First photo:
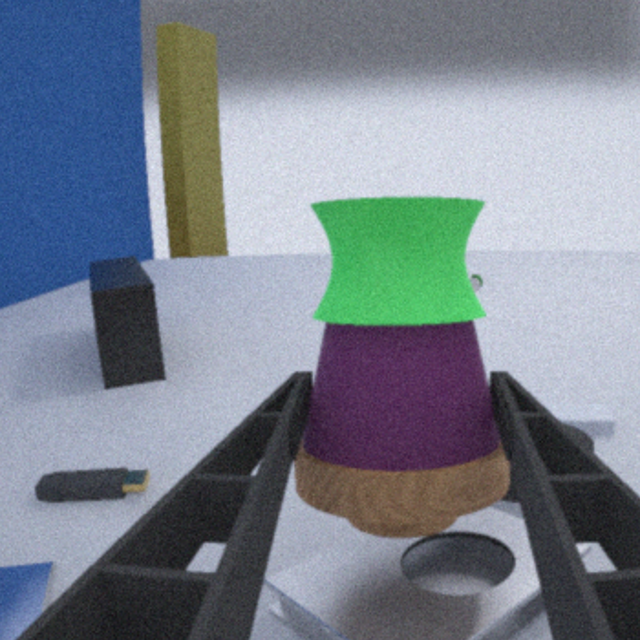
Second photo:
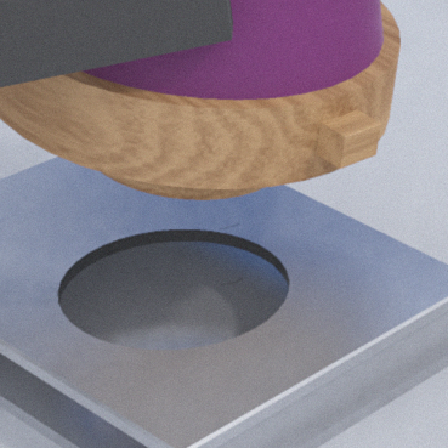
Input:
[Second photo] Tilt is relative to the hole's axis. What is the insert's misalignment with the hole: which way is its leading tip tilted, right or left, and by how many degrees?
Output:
Left, 7.2 degrees

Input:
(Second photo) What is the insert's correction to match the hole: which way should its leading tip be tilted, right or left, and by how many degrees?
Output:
Right, 7.2 degrees

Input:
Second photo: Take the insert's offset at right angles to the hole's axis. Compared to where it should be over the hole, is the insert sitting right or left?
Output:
right

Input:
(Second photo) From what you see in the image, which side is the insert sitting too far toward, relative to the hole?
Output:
The right

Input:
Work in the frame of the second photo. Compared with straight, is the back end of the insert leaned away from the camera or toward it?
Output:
Toward the camera

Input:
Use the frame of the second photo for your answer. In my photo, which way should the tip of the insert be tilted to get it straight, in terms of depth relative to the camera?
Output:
Toward the camera

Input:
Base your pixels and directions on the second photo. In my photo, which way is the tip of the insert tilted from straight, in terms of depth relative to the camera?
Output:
Away from the camera

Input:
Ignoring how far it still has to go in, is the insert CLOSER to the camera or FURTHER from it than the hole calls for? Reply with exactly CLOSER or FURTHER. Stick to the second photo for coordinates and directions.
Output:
FURTHER

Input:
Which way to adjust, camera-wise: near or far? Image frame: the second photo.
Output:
Near.
